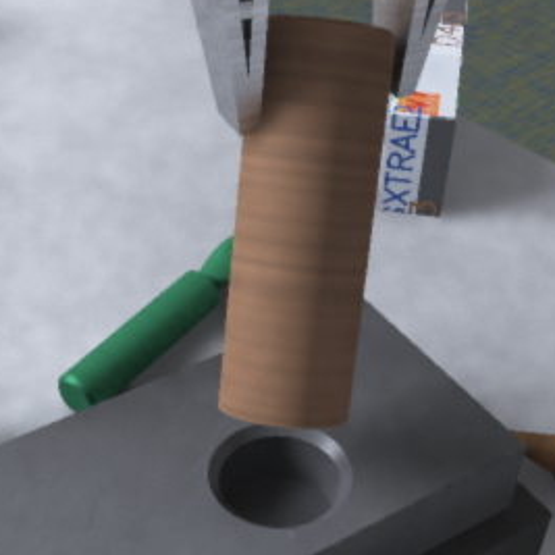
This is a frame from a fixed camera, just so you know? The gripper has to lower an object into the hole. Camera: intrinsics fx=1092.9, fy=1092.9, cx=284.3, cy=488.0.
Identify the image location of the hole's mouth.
(280, 473)
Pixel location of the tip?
(283, 411)
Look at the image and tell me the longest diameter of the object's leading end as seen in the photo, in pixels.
130
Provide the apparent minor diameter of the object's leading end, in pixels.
29
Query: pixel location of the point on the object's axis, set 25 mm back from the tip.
(298, 271)
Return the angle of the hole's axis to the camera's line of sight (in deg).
42
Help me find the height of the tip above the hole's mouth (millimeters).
16.5
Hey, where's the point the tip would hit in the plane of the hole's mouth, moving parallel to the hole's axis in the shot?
(280, 473)
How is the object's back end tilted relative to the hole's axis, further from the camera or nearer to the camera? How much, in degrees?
32° further
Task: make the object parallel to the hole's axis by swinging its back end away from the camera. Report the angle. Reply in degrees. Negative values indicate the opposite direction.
-32
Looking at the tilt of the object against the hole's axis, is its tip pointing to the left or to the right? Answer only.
left
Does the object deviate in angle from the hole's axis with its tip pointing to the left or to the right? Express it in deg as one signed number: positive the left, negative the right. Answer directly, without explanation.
3
